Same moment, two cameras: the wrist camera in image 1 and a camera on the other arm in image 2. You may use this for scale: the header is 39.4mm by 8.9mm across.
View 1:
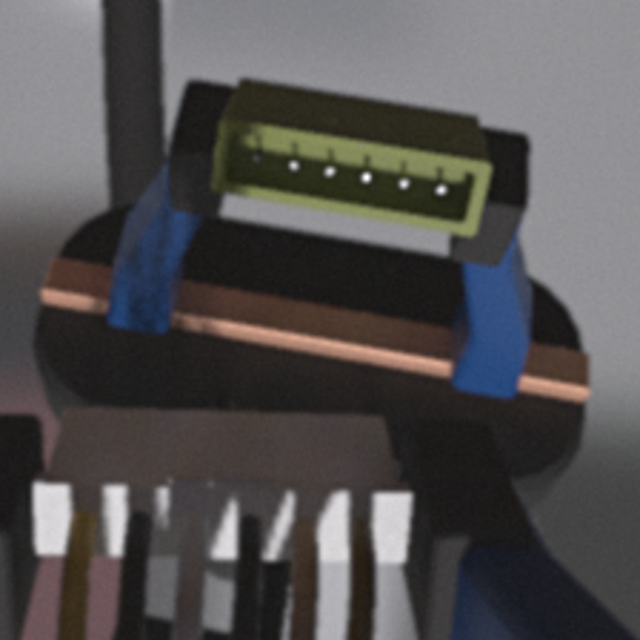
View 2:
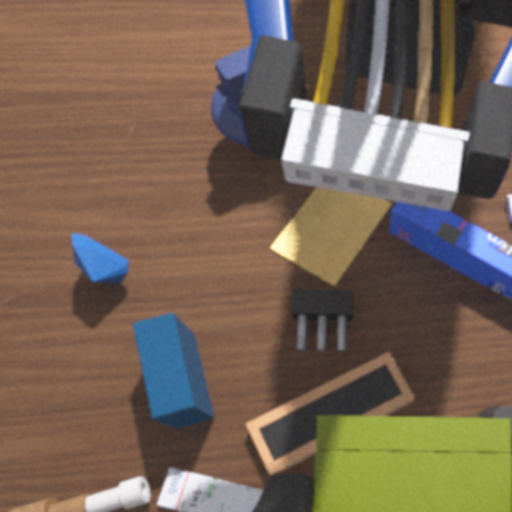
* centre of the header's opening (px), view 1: (348, 178)
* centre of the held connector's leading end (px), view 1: (223, 440)
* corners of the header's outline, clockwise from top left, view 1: (230, 131), (477, 173), (465, 224), (223, 182)
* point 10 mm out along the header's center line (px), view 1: (345, 202)
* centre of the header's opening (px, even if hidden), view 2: (413, 419)
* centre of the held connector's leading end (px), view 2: (369, 187)
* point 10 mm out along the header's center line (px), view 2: (414, 377)
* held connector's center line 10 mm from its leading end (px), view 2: (376, 149)
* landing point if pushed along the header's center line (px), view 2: (360, 410)
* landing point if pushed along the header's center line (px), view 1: (267, 256)
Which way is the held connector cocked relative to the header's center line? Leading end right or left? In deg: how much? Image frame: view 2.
8° left
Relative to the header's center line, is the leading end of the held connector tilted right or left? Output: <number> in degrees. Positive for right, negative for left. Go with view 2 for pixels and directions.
-8
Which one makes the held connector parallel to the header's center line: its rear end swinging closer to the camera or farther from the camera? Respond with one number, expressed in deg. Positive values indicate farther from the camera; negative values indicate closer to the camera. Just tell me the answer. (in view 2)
-3
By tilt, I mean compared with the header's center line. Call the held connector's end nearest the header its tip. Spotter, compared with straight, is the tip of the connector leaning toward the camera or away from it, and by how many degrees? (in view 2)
Toward the camera, 3°
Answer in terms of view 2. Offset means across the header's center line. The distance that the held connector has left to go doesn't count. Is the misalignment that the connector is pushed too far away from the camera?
No
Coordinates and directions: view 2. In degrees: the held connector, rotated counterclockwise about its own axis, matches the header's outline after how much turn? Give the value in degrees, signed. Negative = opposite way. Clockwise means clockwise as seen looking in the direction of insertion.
-6
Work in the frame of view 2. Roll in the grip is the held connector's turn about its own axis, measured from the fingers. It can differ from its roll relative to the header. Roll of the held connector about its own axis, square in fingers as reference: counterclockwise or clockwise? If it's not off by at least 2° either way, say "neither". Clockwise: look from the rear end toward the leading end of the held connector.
neither
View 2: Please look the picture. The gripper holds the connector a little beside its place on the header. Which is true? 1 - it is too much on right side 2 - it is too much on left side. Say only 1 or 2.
2
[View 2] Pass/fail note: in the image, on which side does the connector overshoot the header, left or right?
Left
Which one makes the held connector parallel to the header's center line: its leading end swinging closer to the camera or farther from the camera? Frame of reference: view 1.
closer
